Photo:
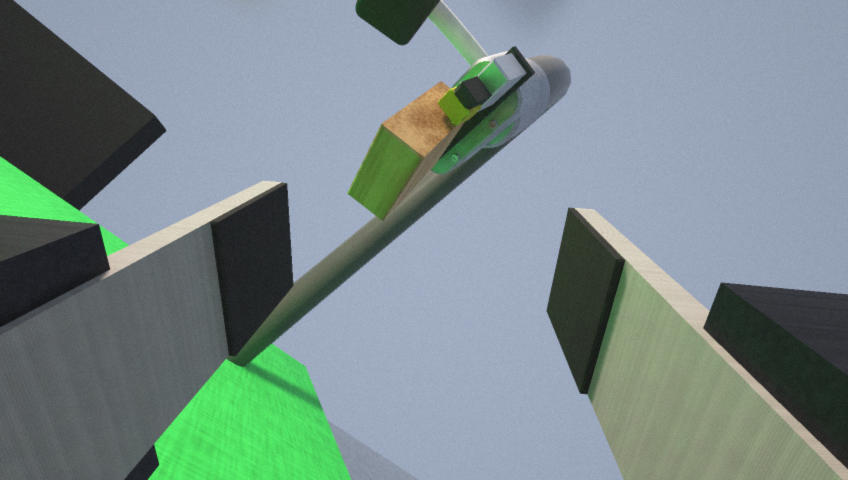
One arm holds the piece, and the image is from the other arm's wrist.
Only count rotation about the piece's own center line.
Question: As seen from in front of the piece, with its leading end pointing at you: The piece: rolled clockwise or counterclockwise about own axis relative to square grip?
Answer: Counterclockwise
